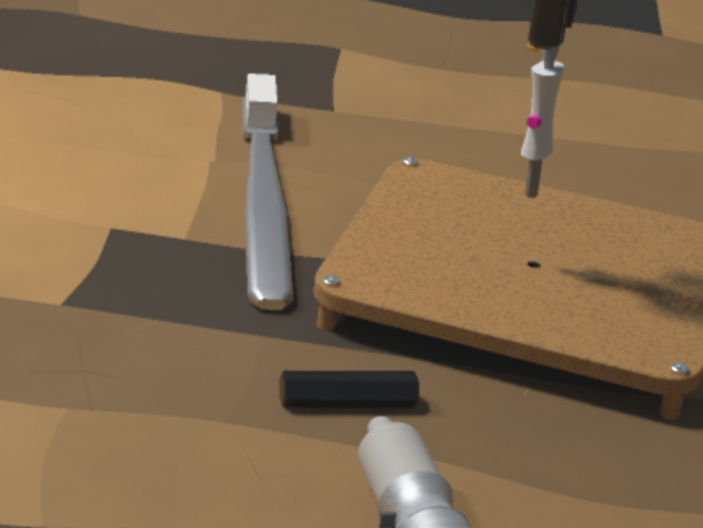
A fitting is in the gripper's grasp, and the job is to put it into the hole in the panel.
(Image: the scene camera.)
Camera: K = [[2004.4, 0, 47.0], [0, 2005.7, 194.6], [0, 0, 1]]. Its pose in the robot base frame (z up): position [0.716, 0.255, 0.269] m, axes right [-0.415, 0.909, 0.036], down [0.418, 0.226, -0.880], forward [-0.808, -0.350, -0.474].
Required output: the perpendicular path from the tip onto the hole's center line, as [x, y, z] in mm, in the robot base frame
[-1.6, 3.7, 0.0]
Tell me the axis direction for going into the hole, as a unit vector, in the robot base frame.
[0.00, 0.00, -1.00]
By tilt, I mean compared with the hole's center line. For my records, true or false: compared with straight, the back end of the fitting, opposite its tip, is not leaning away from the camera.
True
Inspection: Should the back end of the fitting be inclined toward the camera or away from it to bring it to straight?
The back end should be inclined 3° away from the camera.
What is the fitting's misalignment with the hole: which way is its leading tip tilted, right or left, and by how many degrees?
Right, 2 degrees
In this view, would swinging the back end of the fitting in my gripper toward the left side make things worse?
Yes
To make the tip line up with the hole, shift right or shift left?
Right
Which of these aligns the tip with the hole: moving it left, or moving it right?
Right
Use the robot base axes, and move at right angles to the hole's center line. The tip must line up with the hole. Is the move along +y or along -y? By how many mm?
+y, 3.7 mm
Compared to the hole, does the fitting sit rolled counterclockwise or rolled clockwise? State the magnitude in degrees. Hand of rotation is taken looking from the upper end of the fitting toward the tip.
Hard to tell from this view: probably between 28 degrees clockwise and 31 degrees counterclockwise. A closer look or another angle would help.
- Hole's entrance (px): [533, 264]
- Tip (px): [531, 195]
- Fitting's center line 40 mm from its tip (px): [548, 65]
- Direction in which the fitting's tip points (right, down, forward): [0.01, 0.86, 0.51]
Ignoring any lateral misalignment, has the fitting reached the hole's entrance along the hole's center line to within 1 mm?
No
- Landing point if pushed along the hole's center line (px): [519, 264]
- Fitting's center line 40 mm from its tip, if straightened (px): [553, 63]
